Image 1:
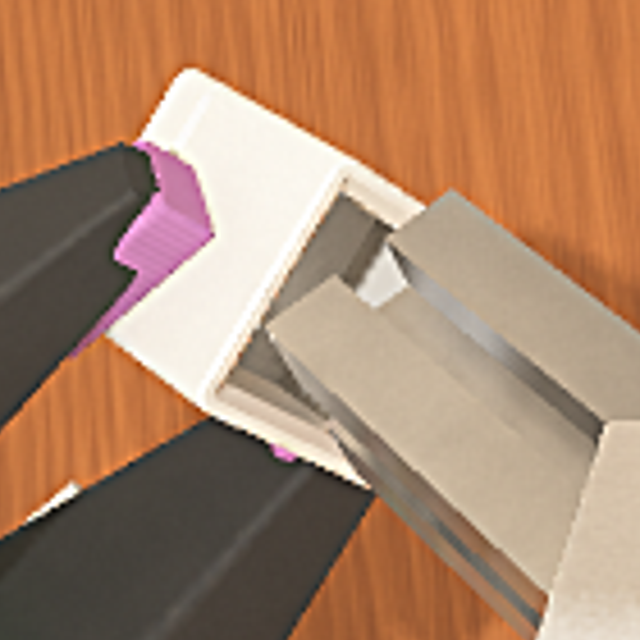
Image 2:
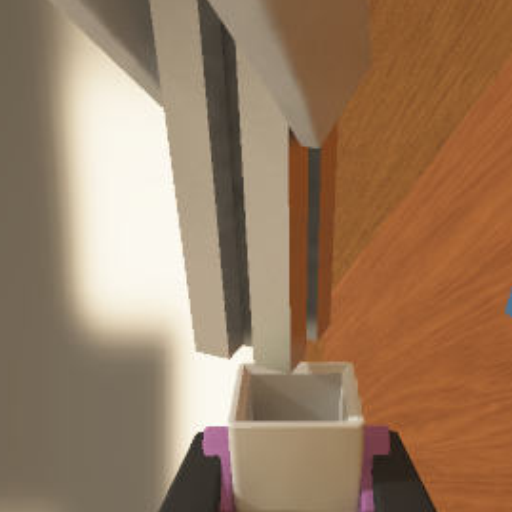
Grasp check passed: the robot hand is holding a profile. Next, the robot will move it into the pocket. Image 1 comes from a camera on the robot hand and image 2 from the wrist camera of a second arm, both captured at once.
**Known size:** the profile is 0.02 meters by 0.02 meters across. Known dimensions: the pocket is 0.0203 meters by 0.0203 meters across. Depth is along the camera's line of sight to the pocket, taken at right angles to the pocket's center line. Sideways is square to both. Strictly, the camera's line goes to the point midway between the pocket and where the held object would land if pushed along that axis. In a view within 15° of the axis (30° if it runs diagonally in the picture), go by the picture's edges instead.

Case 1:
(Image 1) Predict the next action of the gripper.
Tilt the profile's back end 6° up in the image, pivoting on its tip. Twist it 24° counterclockwise, as seen from its back end. Shift the profile 2 mm down in the image and 6 mm away from the camera. Then push it straight in.

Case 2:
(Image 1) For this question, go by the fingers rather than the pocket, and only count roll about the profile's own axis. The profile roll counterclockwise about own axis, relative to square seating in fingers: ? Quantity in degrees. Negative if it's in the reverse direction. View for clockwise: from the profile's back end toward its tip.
17

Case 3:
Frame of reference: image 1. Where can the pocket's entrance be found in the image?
(368, 335)

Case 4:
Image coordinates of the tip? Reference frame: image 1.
(403, 336)

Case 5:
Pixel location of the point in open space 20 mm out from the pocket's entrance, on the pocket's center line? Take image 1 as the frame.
(495, 420)

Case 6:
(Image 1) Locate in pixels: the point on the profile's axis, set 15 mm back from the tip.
(496, 418)

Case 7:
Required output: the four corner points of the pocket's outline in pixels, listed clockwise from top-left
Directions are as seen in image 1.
(350, 196), (491, 286), (384, 463), (233, 389)

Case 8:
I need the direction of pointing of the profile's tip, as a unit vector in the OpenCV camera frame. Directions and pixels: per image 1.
[-0.63, -0.52, 0.58]

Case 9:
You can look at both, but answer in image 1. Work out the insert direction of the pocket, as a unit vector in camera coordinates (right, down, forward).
[-0.68, -0.44, 0.59]

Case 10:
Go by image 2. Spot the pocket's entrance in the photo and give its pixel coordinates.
(295, 390)

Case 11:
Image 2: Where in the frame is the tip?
(265, 337)

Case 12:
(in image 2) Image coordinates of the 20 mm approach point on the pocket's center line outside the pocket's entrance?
(295, 298)

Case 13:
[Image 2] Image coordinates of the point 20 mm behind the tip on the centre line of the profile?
(261, 239)

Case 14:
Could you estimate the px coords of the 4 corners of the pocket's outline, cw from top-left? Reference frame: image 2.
(250, 368), (341, 367), (349, 416), (243, 417)

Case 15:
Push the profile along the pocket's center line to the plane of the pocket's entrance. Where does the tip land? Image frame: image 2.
(266, 386)

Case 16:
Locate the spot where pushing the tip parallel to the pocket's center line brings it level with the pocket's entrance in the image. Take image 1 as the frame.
(334, 291)

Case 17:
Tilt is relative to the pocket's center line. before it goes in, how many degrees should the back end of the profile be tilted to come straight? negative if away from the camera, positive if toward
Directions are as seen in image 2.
-6°

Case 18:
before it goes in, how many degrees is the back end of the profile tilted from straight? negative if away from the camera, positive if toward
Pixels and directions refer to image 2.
+6°
